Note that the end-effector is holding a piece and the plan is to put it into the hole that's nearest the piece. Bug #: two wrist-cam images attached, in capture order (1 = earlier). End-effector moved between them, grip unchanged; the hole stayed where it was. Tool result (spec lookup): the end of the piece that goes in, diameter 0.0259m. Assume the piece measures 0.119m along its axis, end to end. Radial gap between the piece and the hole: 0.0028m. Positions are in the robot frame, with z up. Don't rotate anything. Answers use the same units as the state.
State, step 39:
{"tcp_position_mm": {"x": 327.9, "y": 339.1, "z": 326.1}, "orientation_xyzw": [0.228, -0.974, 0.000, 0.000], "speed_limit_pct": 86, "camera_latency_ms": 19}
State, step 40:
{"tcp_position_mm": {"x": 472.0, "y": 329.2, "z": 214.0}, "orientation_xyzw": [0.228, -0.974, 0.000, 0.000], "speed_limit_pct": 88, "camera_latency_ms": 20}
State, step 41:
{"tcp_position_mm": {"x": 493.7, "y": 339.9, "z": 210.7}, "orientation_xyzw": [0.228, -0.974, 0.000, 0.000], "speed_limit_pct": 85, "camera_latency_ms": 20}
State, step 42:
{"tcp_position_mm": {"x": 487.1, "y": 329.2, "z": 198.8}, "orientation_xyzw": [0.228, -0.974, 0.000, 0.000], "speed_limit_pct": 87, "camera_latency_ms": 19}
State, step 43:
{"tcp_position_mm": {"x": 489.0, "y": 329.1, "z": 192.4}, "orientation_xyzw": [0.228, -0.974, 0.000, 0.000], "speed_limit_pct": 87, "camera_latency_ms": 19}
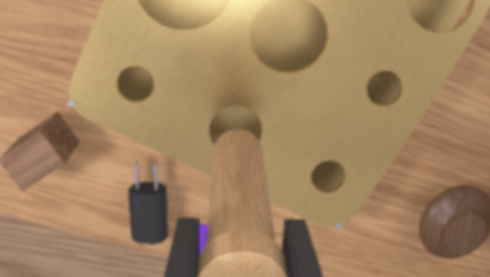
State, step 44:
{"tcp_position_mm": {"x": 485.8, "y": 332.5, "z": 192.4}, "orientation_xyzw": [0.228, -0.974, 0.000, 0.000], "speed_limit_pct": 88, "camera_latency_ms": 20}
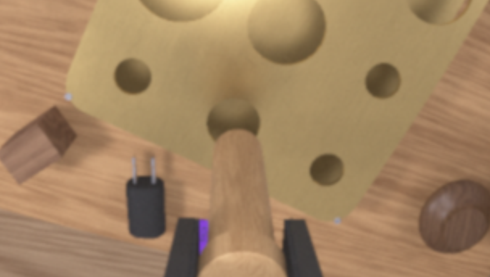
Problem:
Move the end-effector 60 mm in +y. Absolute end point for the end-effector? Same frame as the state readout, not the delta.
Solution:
{"x": 485.8, "y": 392.5, "z": 192.4}
